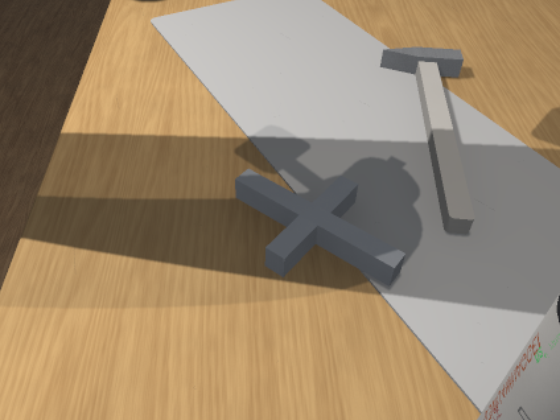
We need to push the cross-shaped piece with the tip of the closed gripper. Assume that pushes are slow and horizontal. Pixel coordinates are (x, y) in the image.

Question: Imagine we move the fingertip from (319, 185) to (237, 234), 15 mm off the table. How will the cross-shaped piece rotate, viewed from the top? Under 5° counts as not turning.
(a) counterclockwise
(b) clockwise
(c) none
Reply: a
